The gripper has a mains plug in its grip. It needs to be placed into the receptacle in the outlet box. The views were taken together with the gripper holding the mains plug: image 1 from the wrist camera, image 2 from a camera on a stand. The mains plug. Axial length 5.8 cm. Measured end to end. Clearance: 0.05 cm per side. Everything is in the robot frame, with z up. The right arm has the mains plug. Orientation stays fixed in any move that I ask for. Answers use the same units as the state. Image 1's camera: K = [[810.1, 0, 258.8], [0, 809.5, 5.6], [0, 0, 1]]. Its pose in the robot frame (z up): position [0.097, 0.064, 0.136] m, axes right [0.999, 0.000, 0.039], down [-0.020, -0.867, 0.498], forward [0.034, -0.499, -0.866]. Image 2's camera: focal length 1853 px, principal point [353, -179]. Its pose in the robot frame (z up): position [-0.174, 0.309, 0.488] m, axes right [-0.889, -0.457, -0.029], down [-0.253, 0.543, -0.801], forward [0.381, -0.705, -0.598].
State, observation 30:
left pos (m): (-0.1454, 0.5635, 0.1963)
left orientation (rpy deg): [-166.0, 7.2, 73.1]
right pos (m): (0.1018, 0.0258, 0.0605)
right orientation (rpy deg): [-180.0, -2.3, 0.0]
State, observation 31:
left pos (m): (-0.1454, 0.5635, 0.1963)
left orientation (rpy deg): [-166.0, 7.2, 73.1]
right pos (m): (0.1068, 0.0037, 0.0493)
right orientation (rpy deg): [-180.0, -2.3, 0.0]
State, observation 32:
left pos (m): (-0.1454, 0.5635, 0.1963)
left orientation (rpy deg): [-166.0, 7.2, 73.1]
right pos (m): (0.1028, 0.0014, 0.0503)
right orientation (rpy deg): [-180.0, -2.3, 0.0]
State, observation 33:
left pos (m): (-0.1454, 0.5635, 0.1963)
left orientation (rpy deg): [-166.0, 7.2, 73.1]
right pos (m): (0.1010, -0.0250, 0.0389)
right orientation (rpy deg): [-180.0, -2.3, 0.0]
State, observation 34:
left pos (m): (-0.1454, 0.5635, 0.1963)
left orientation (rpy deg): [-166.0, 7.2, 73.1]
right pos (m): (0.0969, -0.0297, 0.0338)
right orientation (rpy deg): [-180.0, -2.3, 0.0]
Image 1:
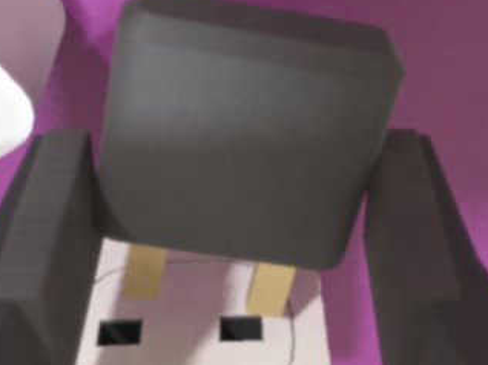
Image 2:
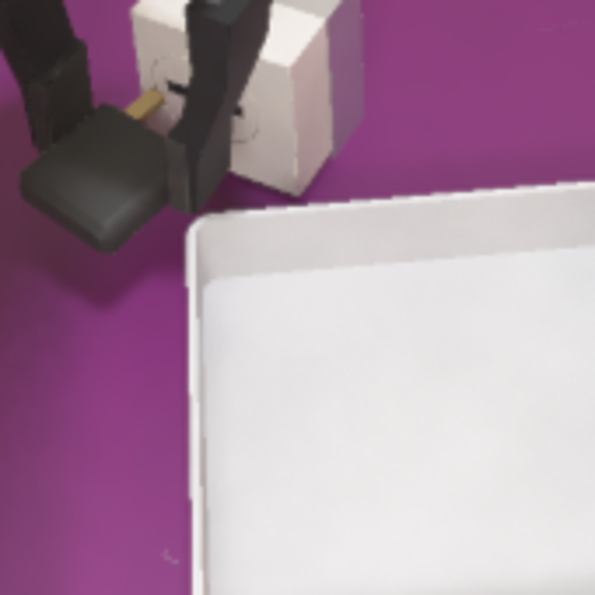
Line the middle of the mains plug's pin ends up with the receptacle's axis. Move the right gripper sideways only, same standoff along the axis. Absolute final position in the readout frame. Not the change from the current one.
(0.0928, -0.0297, 0.0341)
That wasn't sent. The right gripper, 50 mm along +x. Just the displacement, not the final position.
(0.0500, 0.0000, 0.0000)
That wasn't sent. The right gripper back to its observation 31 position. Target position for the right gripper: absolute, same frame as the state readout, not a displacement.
(0.1068, 0.0037, 0.0493)
